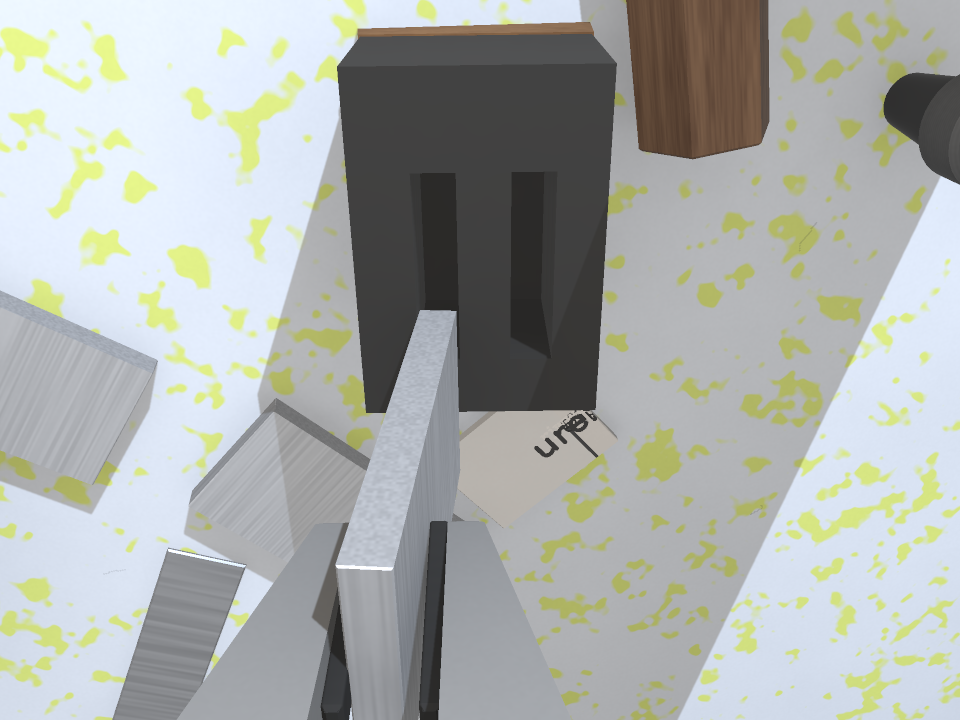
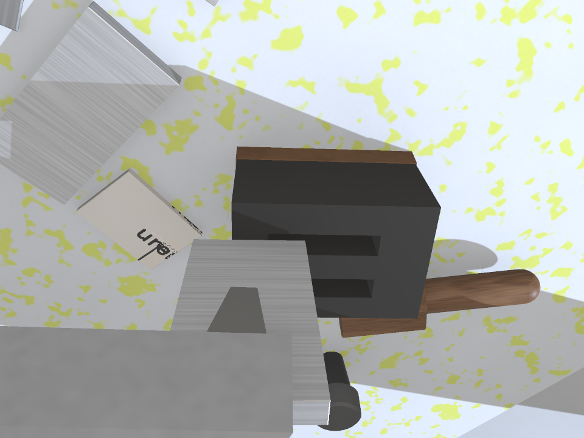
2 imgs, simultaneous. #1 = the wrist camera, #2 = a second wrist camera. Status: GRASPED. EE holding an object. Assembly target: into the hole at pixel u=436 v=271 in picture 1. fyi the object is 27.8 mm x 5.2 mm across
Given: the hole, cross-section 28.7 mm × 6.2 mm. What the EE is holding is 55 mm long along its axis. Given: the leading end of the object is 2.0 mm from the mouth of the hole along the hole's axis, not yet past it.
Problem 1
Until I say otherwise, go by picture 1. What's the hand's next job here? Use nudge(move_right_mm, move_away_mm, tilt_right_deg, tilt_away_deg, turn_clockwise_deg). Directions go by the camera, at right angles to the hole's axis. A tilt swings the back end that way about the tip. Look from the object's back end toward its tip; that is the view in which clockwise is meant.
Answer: nudge(-2.1, -18.9, 5, 0, 0)

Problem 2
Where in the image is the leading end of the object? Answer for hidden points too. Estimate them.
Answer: (441, 393)

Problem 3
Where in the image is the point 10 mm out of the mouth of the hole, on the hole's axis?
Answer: (433, 300)

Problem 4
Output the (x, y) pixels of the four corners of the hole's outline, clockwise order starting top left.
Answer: (409, 173), (455, 172), (460, 359), (418, 360)

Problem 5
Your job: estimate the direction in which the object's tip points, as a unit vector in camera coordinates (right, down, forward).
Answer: [0.08, -0.46, 0.88]

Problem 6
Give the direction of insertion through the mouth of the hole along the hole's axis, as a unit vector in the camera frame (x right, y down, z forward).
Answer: [-0.01, -0.47, 0.88]

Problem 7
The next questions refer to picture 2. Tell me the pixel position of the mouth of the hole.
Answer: (324, 245)

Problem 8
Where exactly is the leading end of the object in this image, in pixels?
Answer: (249, 248)

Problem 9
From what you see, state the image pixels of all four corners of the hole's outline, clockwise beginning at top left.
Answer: (268, 233), (381, 235), (377, 256), (267, 254)

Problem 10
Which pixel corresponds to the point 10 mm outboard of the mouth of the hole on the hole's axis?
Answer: (327, 267)

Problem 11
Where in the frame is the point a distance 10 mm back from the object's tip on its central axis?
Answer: (248, 269)

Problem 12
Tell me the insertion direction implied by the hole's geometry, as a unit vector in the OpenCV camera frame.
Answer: [-0.04, -0.50, 0.87]

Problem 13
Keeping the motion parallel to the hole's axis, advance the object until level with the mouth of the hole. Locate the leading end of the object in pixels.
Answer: (249, 244)

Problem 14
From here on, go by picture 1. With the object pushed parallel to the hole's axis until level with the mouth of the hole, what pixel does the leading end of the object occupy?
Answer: (441, 386)

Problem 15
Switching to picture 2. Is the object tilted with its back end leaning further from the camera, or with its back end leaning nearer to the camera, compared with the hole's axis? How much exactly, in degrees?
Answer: Nearer, 4.9 degrees
